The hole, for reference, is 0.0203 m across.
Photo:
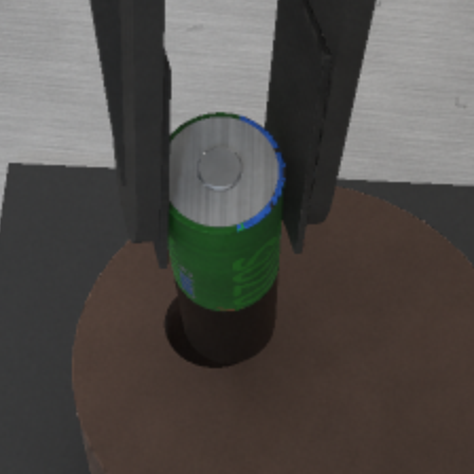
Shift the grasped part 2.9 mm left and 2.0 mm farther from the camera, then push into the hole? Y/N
No. Swing the grasped part's back end 2.2° right and 13.5° farther from the camera, pivoting on its tip. Then make that move, and slide it straight in.
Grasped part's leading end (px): (229, 319)
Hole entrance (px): (214, 324)
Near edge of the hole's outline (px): (212, 368)
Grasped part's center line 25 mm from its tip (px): (226, 273)
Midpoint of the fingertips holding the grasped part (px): (216, 211)
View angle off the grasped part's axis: 18.5°
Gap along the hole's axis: 5.3 mm
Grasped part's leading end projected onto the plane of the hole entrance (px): (228, 333)
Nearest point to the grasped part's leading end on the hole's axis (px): (214, 310)
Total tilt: 13.7°
